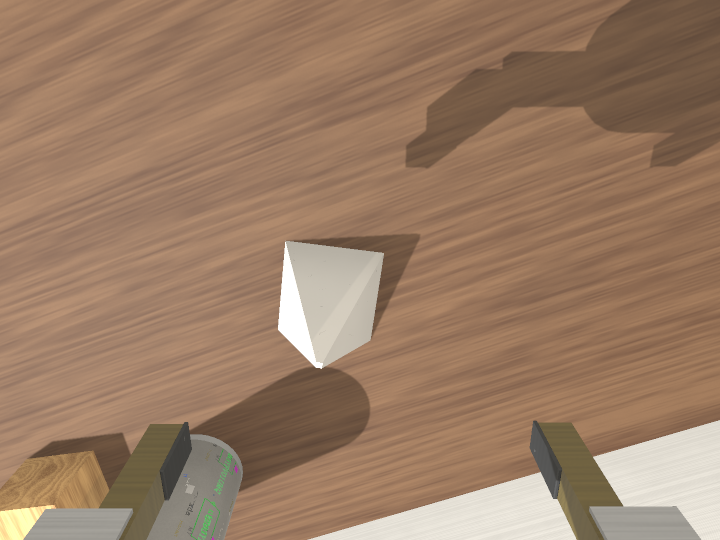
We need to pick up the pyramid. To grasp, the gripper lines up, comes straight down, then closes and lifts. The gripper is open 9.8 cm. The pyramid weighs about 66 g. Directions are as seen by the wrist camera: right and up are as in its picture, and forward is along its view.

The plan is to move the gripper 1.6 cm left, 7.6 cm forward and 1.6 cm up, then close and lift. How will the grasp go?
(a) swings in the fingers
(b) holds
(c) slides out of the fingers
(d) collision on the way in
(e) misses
b

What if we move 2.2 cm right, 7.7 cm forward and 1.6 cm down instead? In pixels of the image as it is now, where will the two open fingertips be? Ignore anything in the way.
(298, 414) and (521, 413)

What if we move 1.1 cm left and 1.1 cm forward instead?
(164, 424) and (482, 422)

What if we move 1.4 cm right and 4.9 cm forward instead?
(270, 394) and (525, 392)

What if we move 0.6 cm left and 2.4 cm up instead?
(170, 350) and (511, 349)

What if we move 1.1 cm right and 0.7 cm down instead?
(228, 461) and (569, 459)

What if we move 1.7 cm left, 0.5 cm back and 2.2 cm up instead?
(121, 362) and (474, 360)
